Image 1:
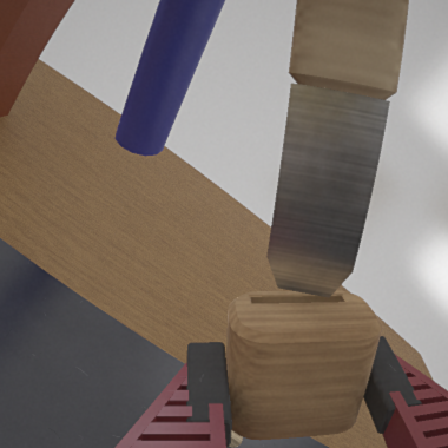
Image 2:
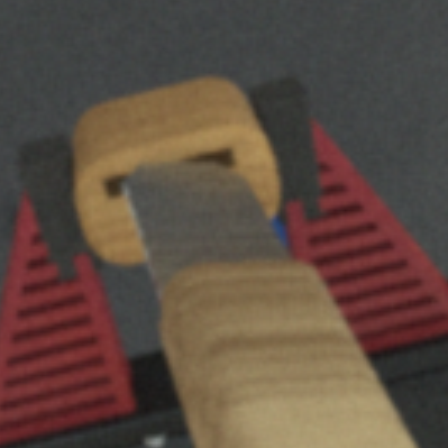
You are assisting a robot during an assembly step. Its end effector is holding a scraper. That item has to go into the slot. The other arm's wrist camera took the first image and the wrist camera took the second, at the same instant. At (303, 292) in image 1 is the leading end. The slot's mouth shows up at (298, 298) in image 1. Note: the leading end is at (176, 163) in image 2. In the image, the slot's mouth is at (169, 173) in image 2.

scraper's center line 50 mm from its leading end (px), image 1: (342, 79)
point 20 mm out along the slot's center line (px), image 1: (307, 217)
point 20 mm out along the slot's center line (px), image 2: (181, 219)
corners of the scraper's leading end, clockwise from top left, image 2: (139, 163), (213, 161), (213, 164), (139, 166)
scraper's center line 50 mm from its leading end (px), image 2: (242, 312)
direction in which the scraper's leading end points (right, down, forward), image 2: [-0.19, -0.57, 0.80]
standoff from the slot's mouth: 0.7 mm
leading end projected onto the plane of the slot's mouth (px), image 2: (176, 162)
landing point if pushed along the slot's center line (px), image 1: (303, 294)
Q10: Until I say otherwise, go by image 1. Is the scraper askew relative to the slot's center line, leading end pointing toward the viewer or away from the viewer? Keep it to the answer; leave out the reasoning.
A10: away
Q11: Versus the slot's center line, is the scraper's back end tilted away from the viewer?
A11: no
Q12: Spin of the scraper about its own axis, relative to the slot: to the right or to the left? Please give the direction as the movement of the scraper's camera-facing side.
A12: left
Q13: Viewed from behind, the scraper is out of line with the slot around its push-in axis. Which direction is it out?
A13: Clockwise
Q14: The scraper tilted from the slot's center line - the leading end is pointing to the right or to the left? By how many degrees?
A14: left, 4.9°
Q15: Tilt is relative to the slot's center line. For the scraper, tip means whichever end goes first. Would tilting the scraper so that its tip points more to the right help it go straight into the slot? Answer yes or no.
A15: yes
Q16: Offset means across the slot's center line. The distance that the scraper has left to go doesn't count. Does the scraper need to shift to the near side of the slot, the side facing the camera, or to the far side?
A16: near
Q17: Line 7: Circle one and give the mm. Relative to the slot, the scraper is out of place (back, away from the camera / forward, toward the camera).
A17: Back, away from the camera, 2.2 mm
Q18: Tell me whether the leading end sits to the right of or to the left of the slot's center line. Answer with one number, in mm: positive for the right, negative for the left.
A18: 1.0
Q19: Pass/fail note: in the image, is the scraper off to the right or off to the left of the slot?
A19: Off to the right
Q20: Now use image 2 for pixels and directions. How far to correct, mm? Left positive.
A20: 1.6 mm
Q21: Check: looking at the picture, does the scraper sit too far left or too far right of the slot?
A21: Too far right
